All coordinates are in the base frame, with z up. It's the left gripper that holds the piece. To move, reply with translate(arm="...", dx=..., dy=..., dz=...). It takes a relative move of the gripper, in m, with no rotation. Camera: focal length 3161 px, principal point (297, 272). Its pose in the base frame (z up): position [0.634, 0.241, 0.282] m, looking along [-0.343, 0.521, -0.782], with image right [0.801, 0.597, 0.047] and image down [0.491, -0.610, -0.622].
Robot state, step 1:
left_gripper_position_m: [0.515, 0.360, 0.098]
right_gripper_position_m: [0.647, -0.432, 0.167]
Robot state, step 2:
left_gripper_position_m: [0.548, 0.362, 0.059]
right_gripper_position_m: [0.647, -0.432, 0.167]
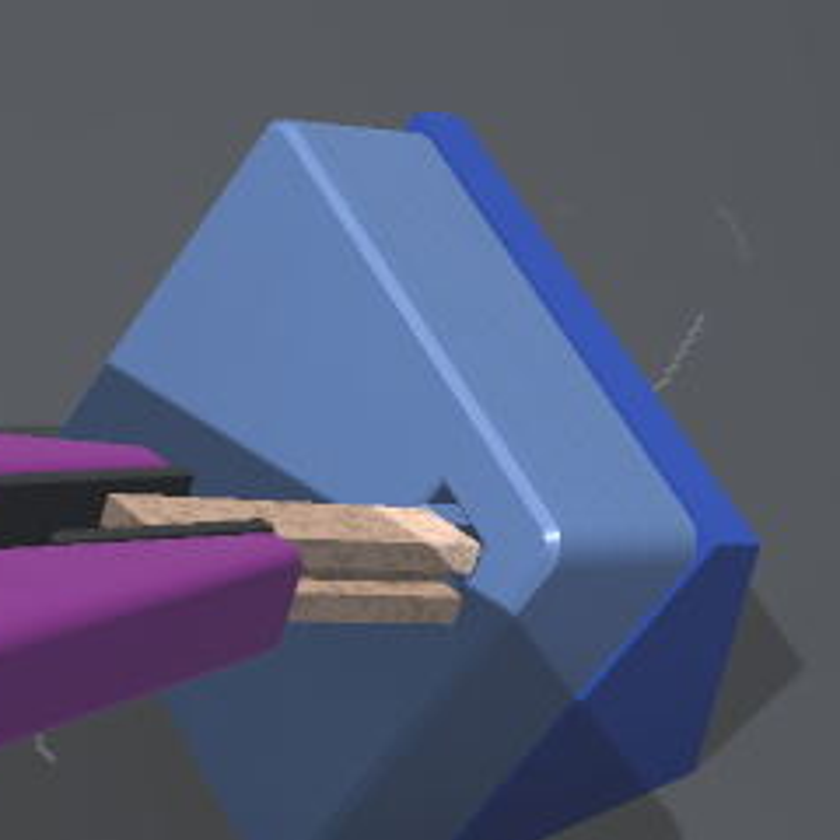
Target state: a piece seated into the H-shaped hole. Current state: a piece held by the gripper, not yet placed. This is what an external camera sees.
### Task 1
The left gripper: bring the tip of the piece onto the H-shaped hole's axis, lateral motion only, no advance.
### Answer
translate(arm="left", dx=-0.002, dy=0.001, dz=0.000)
